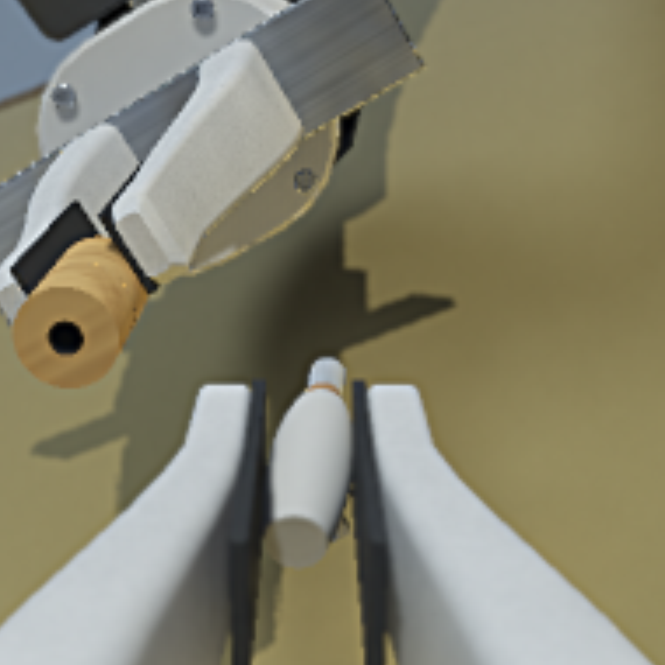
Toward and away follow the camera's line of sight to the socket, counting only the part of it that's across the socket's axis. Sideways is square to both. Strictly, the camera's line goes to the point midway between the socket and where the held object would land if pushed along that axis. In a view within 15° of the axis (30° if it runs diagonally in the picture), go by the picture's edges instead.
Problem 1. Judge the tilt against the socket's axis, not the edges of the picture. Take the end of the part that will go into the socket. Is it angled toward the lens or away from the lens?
Toward the lens

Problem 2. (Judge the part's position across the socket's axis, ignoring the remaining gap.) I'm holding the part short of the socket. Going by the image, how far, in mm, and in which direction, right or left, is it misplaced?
29.8 mm, right
